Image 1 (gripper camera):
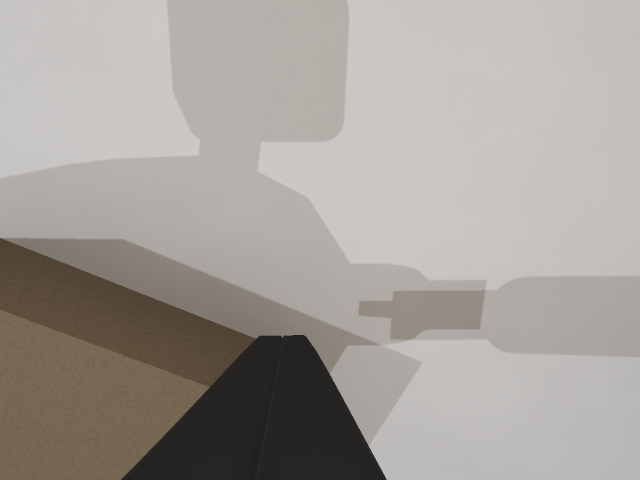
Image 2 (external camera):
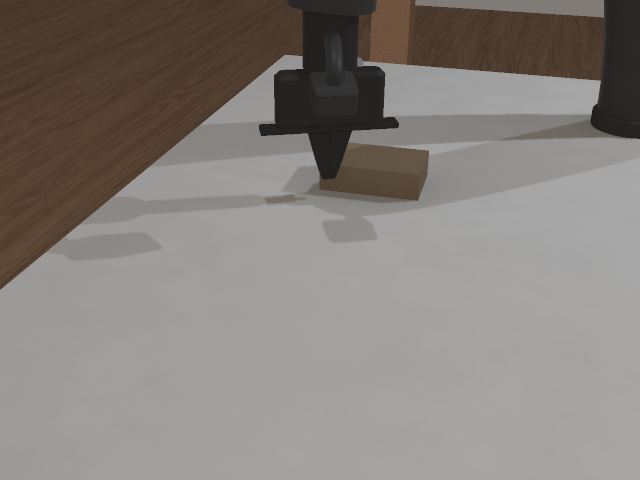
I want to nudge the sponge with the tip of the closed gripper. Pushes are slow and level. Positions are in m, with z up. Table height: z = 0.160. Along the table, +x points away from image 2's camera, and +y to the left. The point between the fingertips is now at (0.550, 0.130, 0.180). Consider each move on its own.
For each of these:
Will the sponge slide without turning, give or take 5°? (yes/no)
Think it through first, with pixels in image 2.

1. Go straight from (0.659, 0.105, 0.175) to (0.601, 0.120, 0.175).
Center of mass: (375, 169)
Path: (350, 143) to (337, 163)
Looking along the push, its line passes 0.040 m right of the center of mass.
Pushing on the right turns it counterclockwise.
Answer: no

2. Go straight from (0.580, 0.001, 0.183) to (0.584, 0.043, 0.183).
Center of mass: (375, 169)
Path: (456, 164) to (414, 163)
The line of the push goes through the center of mass.
That leaves almost no lever to turn it.
Answer: yes
